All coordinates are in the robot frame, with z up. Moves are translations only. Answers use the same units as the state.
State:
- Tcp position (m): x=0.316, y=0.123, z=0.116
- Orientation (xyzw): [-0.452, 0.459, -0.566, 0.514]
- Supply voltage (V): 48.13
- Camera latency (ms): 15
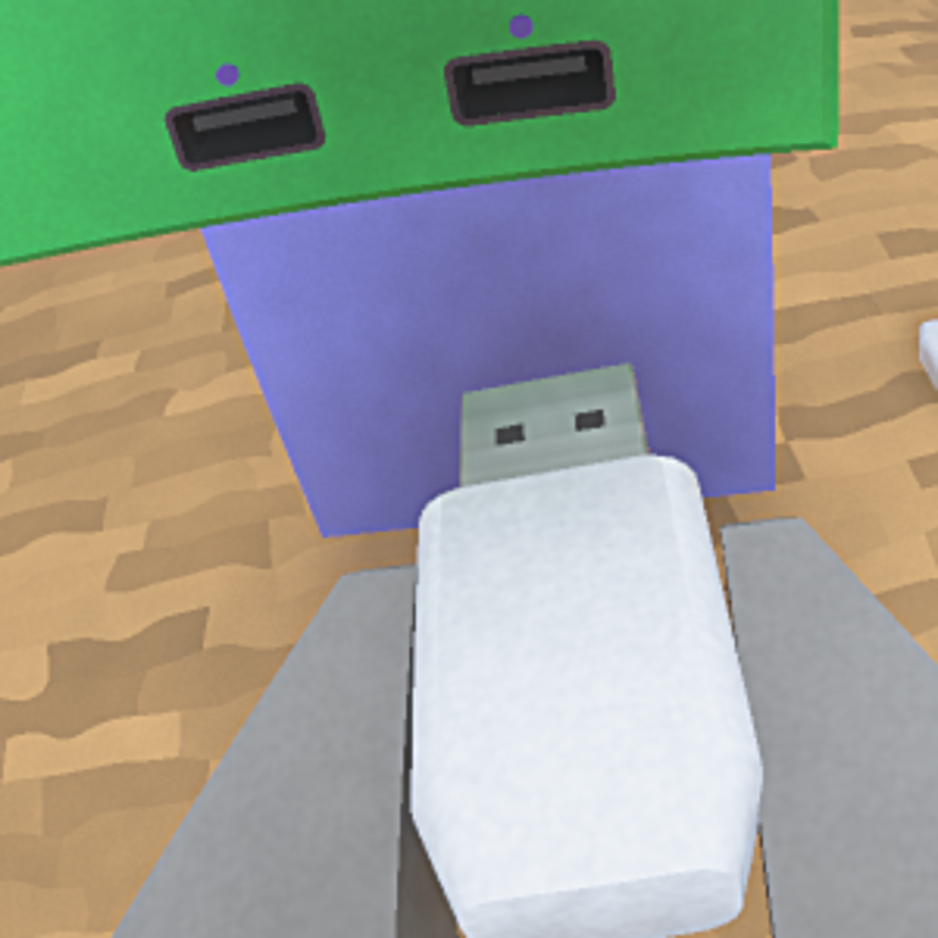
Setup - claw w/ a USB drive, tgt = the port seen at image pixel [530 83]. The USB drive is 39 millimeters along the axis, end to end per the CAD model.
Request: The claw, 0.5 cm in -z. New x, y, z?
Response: x=0.316, y=0.123, z=0.111
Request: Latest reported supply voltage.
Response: 48.13 V
